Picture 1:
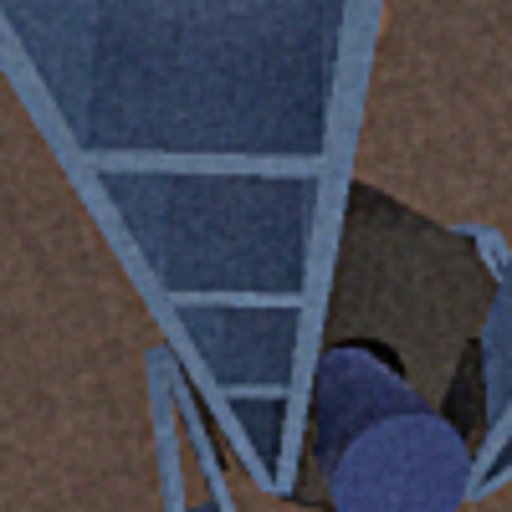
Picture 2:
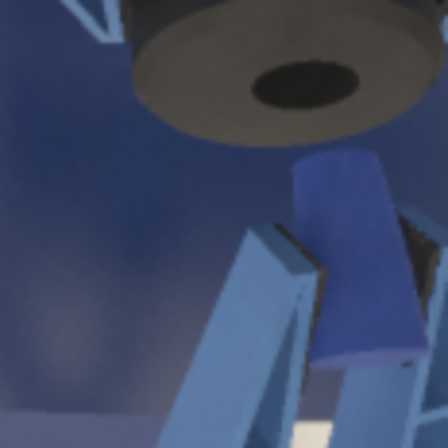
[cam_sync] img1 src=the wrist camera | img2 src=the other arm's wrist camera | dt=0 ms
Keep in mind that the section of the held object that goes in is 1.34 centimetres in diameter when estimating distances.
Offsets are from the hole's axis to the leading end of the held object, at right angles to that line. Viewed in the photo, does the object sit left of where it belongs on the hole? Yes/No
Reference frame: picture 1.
Yes
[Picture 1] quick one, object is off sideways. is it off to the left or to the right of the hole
to the left
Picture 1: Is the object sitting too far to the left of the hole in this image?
Yes
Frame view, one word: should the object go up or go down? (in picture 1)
down
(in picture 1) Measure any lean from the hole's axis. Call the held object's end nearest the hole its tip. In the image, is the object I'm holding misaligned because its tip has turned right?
Yes
